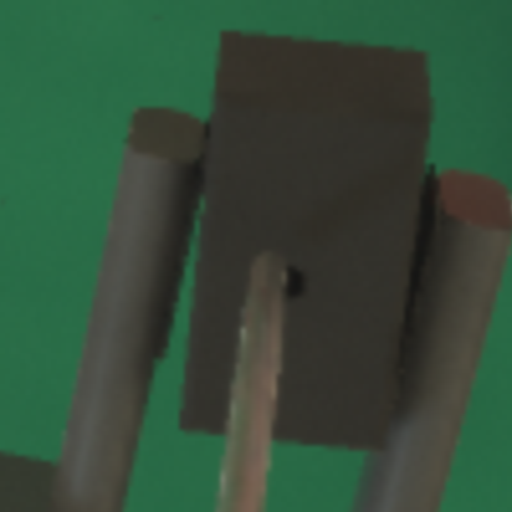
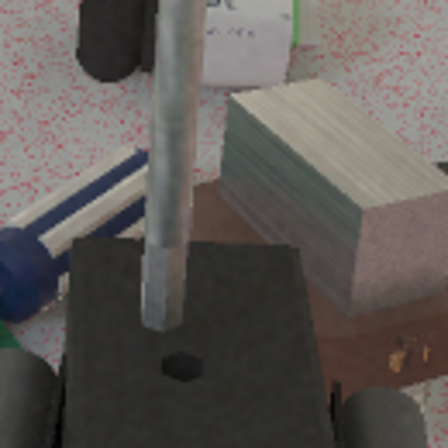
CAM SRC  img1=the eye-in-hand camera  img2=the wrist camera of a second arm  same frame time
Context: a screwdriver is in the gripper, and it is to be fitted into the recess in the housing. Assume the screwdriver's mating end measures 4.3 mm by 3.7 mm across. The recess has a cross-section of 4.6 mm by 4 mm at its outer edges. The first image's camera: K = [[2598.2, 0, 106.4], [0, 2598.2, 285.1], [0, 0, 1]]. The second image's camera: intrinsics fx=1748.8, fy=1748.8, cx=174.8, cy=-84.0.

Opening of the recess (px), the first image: (287, 283)
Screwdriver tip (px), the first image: (269, 266)
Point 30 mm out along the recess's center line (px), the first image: (283, 396)
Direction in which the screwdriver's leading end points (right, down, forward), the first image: [0.11, -0.41, 0.90]
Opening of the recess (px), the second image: (183, 366)
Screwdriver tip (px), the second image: (160, 320)
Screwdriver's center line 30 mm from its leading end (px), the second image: (179, 50)
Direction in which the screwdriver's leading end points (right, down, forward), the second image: [-0.06, 0.90, 0.44]
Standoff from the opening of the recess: 3.0 mm
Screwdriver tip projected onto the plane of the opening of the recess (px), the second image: (158, 345)
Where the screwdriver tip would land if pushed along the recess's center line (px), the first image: (270, 256)

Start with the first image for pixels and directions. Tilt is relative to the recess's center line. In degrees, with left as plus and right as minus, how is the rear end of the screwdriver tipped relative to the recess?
+2°

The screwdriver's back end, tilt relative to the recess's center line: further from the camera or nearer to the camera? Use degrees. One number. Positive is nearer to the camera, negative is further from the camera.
-1

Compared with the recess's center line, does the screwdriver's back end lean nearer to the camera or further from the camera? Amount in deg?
Further, 1°

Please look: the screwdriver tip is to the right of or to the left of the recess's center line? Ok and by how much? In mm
Left, 2.1 mm

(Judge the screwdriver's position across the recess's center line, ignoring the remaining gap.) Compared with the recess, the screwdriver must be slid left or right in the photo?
Right

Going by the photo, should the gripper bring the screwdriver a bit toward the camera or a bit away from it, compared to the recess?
A bit away from the camera, 3.2 mm.

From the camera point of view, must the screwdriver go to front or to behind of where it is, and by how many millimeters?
To behind, 3.2 mm
